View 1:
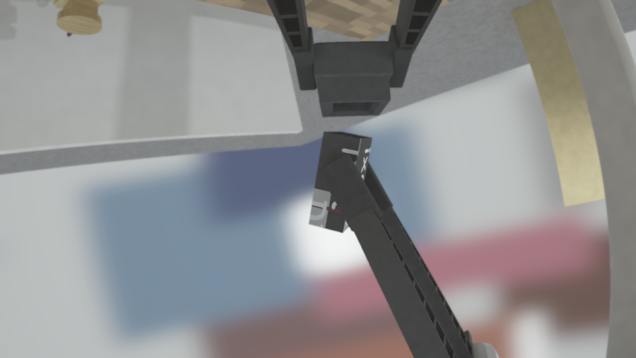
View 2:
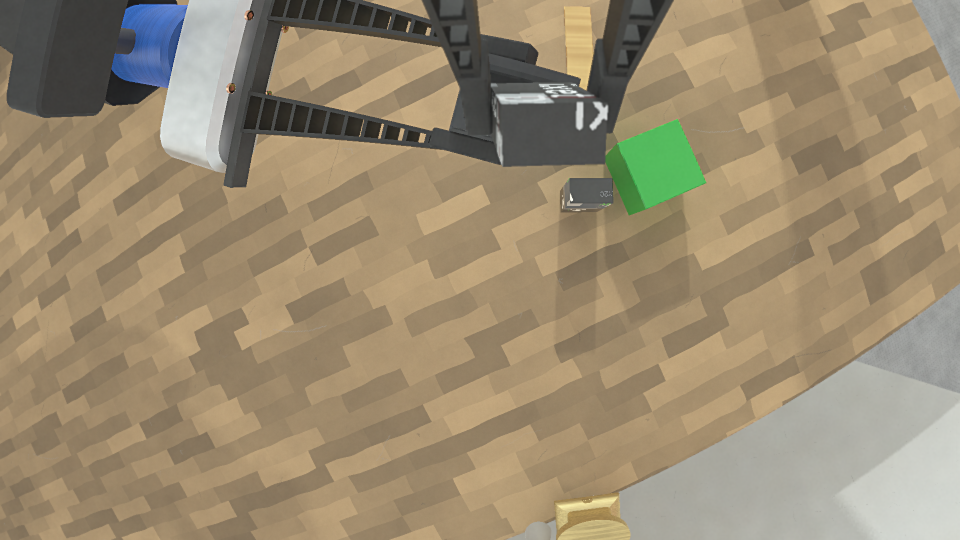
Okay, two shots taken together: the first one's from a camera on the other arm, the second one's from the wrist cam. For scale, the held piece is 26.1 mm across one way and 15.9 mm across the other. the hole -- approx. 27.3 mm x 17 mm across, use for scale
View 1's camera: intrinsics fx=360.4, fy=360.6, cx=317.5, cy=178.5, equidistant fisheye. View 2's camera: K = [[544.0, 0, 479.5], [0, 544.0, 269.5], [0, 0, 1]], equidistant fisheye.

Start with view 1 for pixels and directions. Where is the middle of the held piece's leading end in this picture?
(349, 134)
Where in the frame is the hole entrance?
(352, 109)
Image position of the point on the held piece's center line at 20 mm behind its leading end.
(342, 178)
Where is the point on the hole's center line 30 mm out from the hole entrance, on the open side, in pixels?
(355, 179)
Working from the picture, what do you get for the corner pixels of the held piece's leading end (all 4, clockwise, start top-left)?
(323, 131), (340, 131), (372, 137), (360, 138)
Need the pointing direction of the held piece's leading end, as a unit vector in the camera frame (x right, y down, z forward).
[0.16, -0.97, -0.19]
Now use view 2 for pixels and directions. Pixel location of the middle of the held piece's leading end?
(531, 107)
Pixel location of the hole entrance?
(515, 101)
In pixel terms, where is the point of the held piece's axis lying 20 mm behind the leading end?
(541, 118)
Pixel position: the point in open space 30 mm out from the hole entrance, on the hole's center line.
(516, 91)
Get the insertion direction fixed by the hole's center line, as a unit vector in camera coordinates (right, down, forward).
[0.05, -0.22, 0.97]
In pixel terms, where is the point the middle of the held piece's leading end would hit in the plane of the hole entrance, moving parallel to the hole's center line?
(530, 109)
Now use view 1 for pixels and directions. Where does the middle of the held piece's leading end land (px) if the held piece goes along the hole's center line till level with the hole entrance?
(348, 111)
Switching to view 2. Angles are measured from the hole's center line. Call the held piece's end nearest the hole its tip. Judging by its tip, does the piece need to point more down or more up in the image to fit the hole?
down
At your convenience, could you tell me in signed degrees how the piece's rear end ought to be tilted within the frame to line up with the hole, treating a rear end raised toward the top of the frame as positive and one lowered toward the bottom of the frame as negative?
+13.7°
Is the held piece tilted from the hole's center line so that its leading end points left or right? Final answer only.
left
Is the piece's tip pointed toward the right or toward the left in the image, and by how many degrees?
Toward the left, 6.2°
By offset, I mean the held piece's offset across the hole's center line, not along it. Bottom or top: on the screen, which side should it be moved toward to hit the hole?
top
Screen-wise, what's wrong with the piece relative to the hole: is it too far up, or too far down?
It's too far down on the screen.
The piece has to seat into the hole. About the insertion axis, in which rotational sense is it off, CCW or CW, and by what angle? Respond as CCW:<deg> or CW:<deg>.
CCW:16.4
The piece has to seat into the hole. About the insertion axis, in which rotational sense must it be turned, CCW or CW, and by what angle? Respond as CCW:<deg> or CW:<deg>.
CW:16.4
